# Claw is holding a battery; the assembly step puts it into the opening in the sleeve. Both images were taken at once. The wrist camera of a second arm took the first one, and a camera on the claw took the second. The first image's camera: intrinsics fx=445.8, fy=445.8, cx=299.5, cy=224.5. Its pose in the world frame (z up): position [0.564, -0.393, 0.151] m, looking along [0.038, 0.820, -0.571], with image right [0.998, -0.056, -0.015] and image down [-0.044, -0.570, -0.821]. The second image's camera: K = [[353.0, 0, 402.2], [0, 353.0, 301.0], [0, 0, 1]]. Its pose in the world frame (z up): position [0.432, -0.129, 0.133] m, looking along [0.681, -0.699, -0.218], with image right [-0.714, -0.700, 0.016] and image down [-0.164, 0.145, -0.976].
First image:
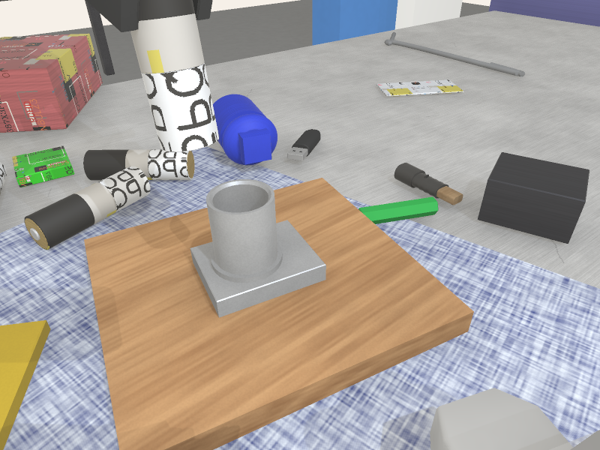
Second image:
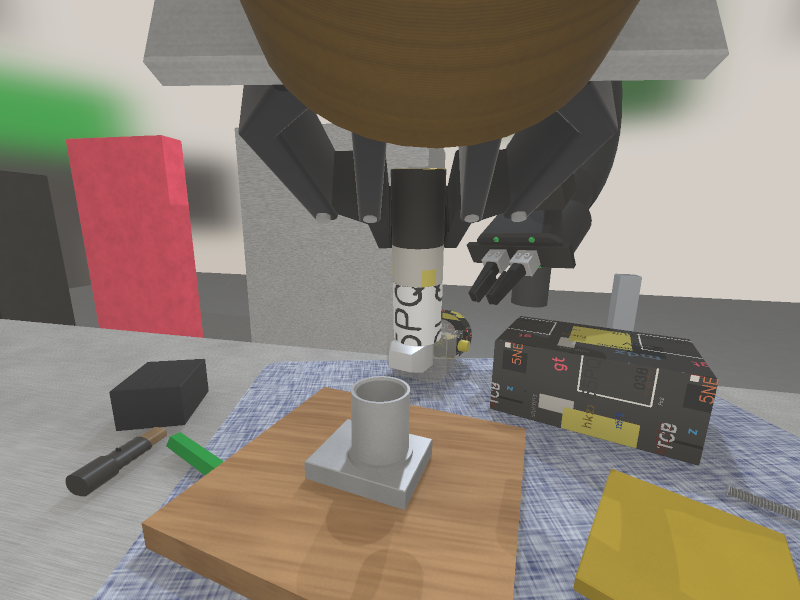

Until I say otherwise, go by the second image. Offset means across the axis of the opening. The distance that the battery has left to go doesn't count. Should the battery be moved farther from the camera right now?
Yes
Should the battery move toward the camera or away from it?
away
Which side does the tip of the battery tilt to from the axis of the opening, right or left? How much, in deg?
1° right
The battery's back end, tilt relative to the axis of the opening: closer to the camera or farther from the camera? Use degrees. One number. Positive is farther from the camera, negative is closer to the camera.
-8
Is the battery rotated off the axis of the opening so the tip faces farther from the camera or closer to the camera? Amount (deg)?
8° farther
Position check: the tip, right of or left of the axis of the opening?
Right
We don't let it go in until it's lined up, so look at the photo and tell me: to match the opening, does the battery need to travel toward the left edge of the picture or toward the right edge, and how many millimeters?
Toward the left edge, 16.6 mm
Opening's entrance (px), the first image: [240, 195]
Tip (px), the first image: [190, 142]
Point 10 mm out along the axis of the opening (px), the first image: [238, 174]
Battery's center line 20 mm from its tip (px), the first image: [177, 86]
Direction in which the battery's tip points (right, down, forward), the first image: [0.10, 0.88, 0.47]
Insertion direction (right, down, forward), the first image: [0.01, 0.82, 0.57]
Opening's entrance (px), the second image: [380, 388]
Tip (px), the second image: [417, 335]
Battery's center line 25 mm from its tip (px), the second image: [417, 282]
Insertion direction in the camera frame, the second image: [-0.02, 0.98, 0.22]
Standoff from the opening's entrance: 28.1 mm
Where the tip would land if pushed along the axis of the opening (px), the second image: [415, 393]
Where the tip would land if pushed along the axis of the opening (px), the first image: [201, 208]
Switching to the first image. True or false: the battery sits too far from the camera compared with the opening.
False
